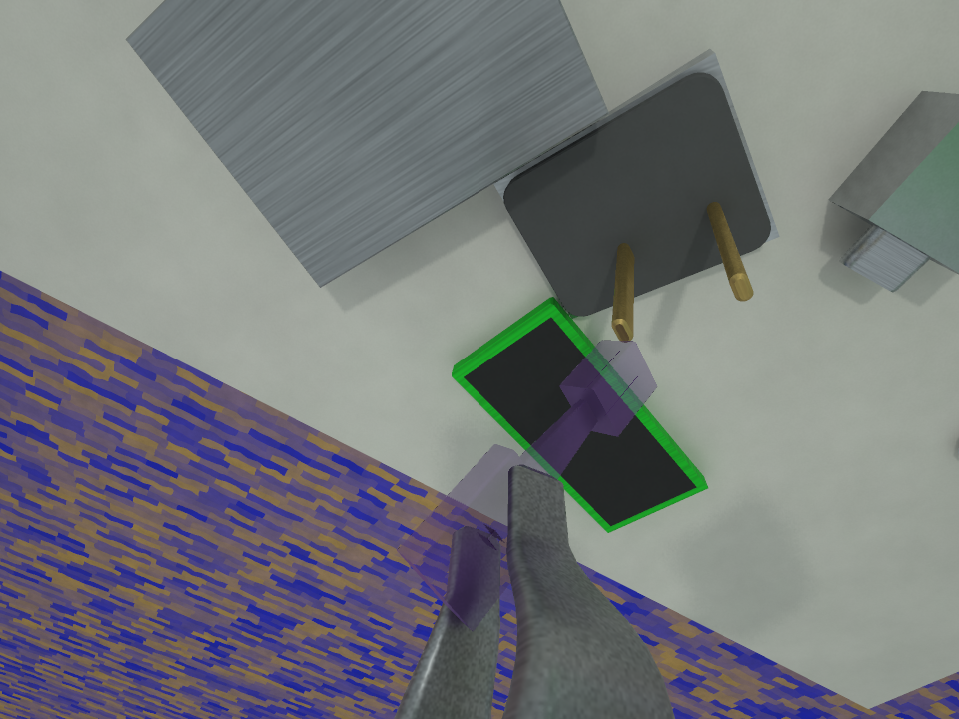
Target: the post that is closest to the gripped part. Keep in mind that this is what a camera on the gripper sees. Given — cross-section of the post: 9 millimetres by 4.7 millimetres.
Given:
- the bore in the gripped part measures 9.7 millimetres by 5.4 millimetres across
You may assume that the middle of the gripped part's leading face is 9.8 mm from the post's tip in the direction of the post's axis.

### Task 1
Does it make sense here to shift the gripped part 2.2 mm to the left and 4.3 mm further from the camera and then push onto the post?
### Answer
No. That move goes the wrong way. Swing the gripped part's tail end 30° to the right and 13° nearer to the camera, pivoting on its leading end. Move the gripped part 2.2 mm to the left and 4.3 mm nearer to the camera. Then push it straight on.
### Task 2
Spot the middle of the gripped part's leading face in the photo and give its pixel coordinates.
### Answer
(629, 363)
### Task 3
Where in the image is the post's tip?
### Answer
(622, 332)
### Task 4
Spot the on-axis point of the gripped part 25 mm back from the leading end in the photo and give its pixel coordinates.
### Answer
(579, 421)
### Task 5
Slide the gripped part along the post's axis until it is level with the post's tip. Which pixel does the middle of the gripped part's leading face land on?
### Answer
(629, 344)
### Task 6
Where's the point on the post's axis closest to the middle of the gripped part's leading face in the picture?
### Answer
(621, 350)
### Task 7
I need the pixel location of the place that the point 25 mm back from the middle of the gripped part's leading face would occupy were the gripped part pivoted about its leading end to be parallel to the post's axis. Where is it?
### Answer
(627, 420)
